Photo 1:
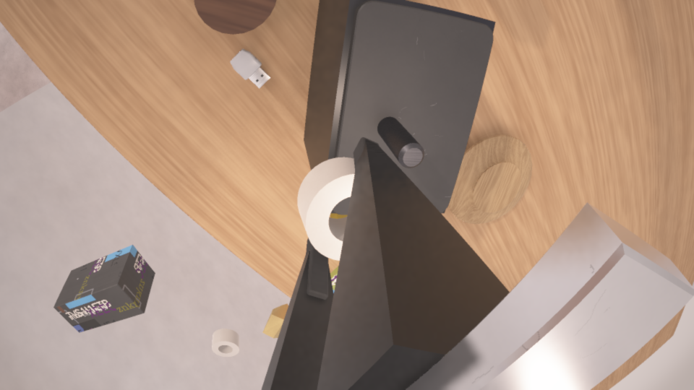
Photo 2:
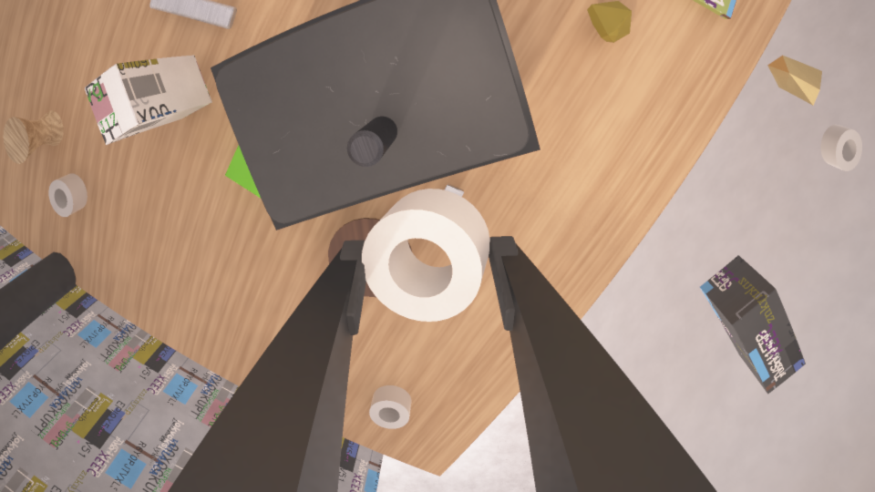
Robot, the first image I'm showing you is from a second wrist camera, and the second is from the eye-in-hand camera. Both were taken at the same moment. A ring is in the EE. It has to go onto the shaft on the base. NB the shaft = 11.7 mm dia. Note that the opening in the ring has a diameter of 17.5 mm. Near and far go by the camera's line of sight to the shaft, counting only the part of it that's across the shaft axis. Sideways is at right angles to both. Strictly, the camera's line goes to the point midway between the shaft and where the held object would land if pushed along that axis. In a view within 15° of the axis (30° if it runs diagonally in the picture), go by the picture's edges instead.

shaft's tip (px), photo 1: (412, 157)
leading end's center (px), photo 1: (339, 198)
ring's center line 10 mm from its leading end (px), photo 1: (346, 208)
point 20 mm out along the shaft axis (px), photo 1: (431, 180)
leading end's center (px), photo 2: (435, 240)
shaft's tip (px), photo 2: (364, 149)
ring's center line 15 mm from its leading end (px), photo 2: (423, 262)
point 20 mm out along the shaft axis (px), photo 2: (349, 165)
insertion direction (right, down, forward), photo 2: [0.05, -0.40, 0.92]
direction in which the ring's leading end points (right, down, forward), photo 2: [0.21, -0.39, 0.90]
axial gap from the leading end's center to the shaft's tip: 10.8 mm
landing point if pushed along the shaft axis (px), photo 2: (437, 227)
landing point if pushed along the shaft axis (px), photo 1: (334, 184)
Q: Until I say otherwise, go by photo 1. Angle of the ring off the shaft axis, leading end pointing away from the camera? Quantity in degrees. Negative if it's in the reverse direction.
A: 6
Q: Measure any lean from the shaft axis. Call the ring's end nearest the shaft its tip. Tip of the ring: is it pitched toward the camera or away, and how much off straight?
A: Away, 6°
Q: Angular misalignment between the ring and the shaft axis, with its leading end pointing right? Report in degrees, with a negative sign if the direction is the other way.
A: -8
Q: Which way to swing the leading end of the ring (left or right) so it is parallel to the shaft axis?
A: right
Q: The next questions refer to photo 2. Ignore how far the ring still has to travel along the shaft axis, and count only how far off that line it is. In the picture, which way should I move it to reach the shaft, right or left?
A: left
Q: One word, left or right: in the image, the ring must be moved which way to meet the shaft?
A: left
